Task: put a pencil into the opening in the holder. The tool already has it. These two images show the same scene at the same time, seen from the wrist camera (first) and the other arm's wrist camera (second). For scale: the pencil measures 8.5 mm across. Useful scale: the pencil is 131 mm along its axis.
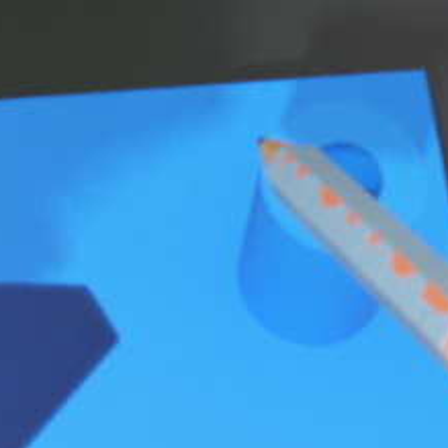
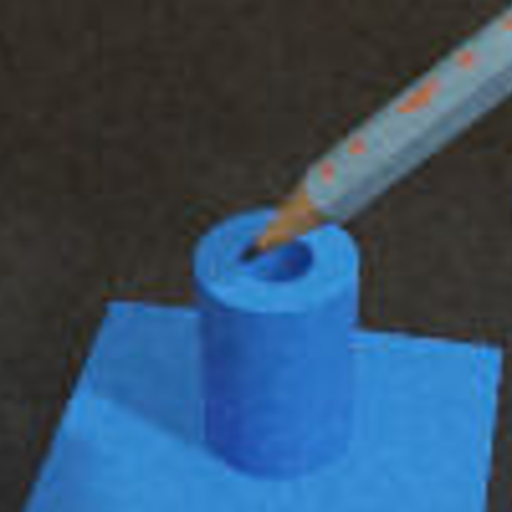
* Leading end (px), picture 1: (260, 140)
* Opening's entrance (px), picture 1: (344, 178)
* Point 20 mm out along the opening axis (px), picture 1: (367, 109)
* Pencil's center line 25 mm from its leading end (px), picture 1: (319, 195)
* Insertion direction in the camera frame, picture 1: [-0.17, 0.24, 0.95]
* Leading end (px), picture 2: (243, 260)
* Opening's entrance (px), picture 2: (276, 258)
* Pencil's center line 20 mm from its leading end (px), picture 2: (348, 177)
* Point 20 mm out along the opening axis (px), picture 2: (275, 147)
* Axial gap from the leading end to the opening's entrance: 9.8 mm
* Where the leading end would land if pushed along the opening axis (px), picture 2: (245, 315)
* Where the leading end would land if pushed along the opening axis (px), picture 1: (252, 173)

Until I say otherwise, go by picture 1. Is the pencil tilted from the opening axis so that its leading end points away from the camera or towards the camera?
Away

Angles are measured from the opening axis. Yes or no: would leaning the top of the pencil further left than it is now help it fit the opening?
yes

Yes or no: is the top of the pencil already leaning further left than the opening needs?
no

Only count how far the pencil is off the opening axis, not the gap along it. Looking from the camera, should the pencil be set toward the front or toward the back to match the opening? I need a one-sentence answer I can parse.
It should be set toward the back.

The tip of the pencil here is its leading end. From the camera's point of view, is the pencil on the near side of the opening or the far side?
The near side.
